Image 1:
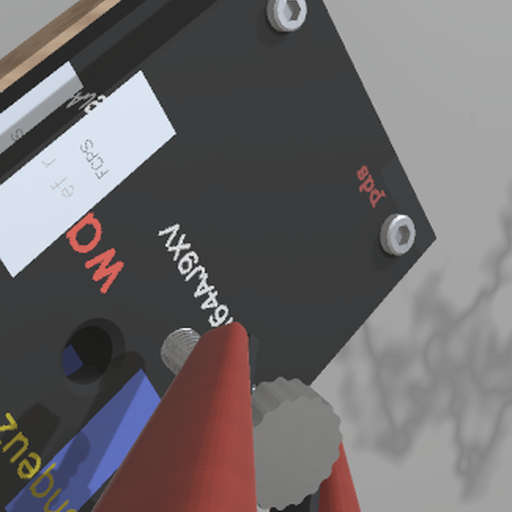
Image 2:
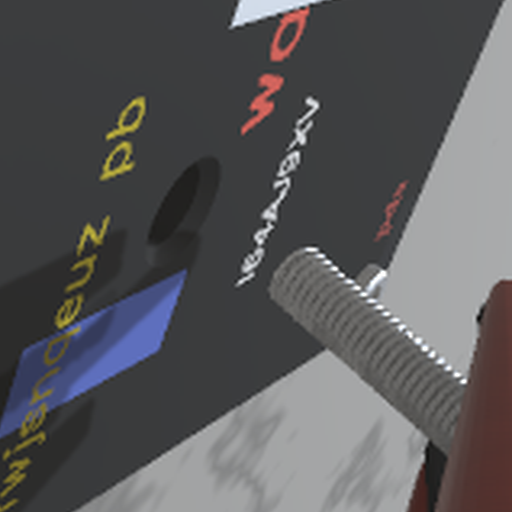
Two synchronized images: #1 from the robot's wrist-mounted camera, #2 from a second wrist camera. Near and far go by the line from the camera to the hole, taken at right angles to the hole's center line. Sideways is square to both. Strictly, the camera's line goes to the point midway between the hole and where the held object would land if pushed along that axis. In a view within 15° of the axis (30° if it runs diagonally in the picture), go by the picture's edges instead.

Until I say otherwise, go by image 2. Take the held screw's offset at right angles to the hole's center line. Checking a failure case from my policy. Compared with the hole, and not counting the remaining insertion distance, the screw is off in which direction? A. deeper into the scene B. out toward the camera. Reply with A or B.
A
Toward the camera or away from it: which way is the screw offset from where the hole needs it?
Away
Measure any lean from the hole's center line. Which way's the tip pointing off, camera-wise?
Away from the camera.
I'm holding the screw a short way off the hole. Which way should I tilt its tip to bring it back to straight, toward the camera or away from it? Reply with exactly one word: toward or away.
toward
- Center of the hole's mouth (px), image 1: [92, 357]
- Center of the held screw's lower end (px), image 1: [179, 347]
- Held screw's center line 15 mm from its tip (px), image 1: [255, 419]
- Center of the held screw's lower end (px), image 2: [293, 273]
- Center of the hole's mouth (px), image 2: [183, 212]
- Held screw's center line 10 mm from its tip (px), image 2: [408, 375]
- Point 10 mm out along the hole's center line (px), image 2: [329, 299]
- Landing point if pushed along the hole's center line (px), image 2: [216, 227]
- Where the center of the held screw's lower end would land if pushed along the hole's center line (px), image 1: [144, 336]
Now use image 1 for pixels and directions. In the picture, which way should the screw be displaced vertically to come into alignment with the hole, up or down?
Down
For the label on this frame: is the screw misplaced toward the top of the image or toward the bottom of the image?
Top
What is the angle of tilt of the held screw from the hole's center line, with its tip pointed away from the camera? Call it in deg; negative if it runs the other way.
6
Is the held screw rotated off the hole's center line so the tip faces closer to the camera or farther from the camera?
Farther
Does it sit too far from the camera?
Yes.
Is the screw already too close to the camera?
No
